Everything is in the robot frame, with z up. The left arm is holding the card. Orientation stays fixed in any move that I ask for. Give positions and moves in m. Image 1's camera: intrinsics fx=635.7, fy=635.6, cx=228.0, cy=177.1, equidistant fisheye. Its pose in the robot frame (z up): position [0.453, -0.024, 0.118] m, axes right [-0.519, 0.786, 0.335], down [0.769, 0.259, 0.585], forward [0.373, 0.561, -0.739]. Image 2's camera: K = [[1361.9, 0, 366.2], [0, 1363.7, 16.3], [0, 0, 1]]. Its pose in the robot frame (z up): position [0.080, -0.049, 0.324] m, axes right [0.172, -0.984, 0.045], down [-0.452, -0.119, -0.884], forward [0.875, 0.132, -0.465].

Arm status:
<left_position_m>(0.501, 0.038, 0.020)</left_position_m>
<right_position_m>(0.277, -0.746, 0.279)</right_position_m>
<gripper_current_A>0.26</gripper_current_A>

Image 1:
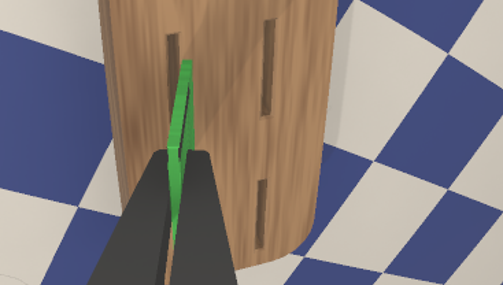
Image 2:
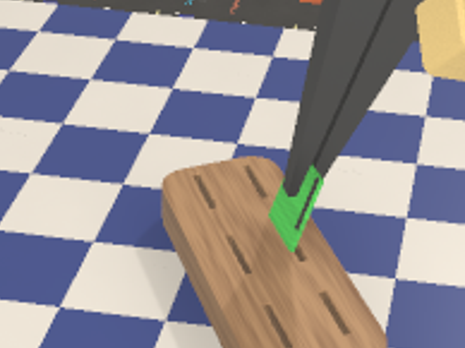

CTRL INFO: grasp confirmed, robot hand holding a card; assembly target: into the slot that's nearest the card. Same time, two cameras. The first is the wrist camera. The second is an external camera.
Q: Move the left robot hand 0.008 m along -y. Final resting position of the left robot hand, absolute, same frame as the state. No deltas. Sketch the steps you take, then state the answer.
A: Now at (0.501, 0.038, 0.020)
Move by (0.000, -0.008, 0.000)
x: 0.501 + 0.000 = 0.501
y: 0.038 - 0.008 = 0.030
z: 0.020 + 0.000 = 0.020
=> (0.501, 0.030, 0.020)
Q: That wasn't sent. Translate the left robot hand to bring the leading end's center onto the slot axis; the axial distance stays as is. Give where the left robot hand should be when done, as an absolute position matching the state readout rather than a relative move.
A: (0.498, 0.033, 0.020)
